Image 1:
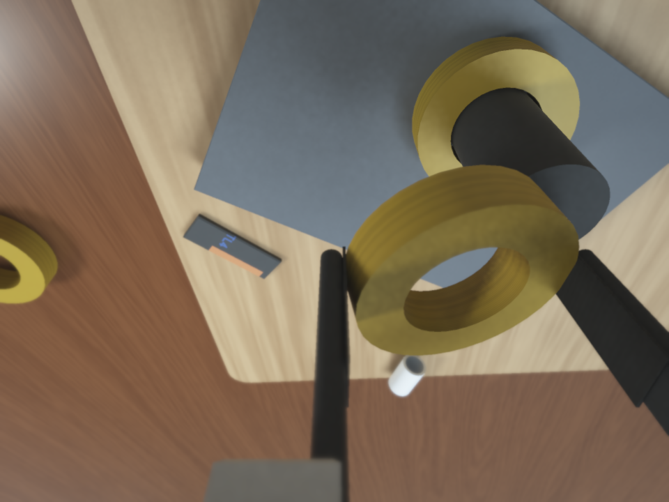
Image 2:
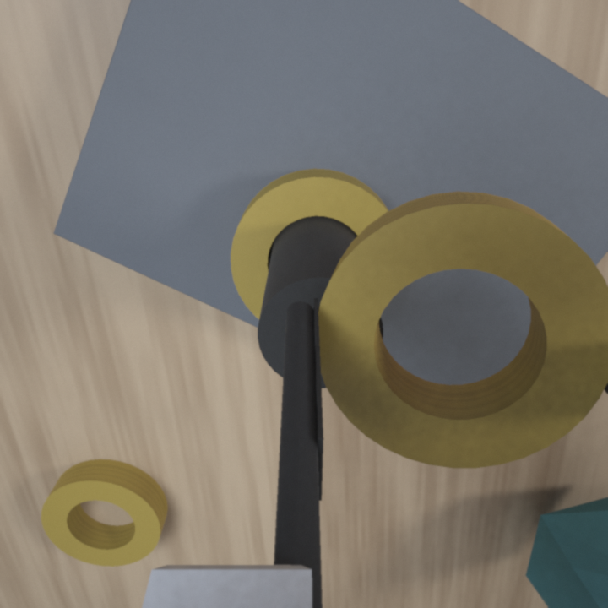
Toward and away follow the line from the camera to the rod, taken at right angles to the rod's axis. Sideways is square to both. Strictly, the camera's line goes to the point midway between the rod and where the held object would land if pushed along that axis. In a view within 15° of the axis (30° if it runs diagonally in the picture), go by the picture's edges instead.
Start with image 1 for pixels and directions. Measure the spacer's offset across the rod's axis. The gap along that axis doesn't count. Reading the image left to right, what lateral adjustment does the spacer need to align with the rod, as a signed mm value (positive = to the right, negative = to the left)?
+24 mm
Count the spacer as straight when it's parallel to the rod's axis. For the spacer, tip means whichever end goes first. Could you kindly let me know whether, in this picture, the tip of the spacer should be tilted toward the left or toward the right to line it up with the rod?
The tip should be tilted toward the right.
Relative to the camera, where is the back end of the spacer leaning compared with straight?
Away from the camera
